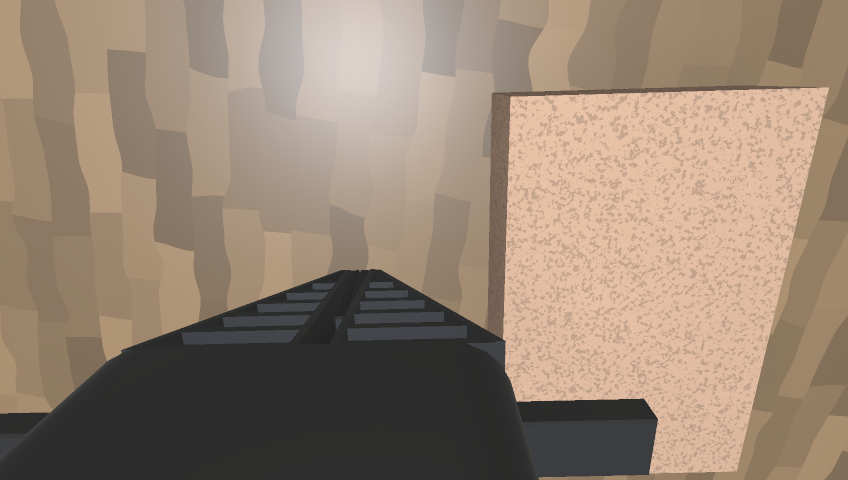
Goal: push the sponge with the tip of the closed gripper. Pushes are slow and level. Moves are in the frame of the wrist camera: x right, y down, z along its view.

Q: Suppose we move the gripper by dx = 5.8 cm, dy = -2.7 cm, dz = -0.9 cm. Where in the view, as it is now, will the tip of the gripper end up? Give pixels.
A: (575, 196)

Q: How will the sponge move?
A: It slides, and turns clockwise by about 25° (seen from above).

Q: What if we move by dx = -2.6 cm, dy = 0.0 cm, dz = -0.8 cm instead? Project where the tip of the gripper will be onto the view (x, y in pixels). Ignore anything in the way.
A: (260, 297)
